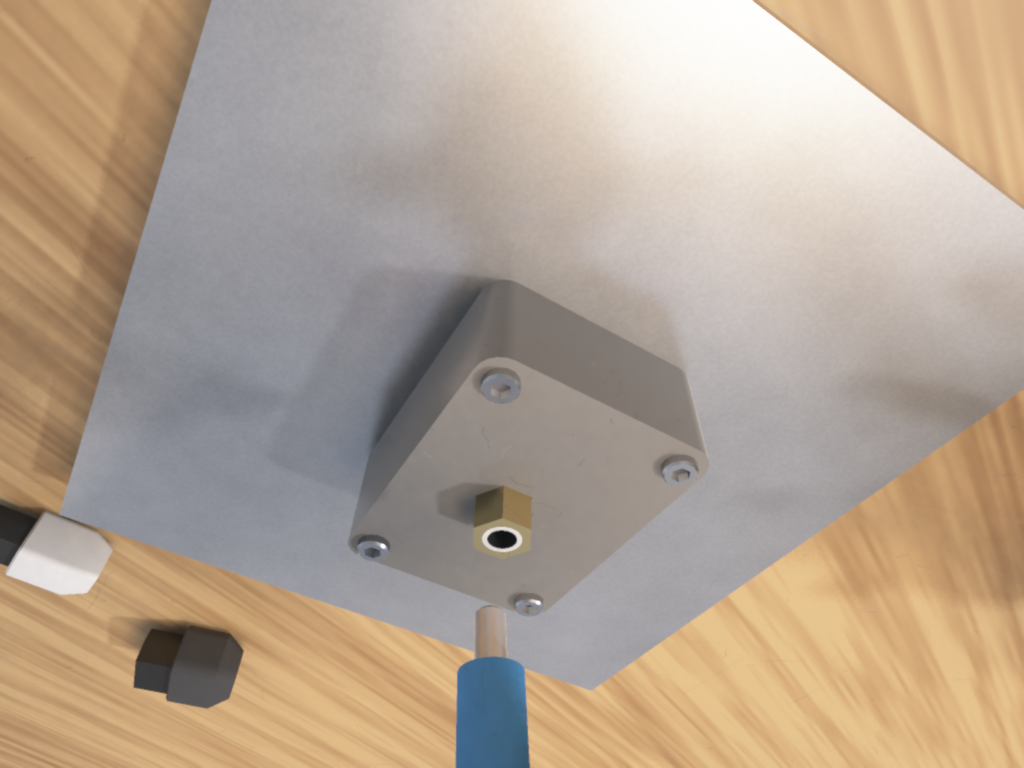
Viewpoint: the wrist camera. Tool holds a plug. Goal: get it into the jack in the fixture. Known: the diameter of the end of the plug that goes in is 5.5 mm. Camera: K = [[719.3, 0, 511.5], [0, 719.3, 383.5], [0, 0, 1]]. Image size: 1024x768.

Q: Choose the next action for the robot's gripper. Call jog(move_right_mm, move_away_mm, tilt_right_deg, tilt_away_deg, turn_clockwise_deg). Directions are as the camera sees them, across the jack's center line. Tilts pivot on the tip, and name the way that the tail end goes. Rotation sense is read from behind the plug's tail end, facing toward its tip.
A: jog(1.6, 1.8, -4, -3, 0)
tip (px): [489, 610]
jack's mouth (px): [502, 539]
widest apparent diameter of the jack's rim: 30 px
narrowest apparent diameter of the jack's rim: 19 px
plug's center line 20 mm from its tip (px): [492, 729]
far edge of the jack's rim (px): [501, 548]
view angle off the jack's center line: 53 degrees
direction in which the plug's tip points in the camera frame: [-0.04, -0.68, 0.73]
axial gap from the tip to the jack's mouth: 17 mm
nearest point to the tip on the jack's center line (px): [498, 617]
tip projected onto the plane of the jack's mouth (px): [494, 533]
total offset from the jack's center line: 2 mm
